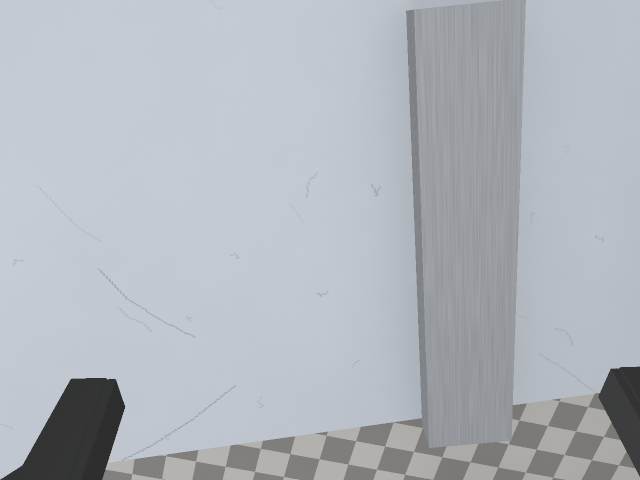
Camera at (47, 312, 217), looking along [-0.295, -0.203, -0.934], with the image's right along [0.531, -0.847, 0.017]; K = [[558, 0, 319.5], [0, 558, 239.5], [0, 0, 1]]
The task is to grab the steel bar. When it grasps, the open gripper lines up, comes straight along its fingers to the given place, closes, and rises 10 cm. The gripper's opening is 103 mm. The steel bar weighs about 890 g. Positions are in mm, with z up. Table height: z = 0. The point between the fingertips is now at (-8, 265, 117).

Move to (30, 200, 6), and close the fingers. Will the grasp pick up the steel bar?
Yes.

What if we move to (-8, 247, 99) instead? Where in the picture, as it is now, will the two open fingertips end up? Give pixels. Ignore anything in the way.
(209, 376) and (618, 368)

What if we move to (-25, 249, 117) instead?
(153, 475) and (604, 465)

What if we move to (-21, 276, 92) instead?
(93, 348) and (492, 340)

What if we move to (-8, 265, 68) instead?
(174, 289) and (521, 282)
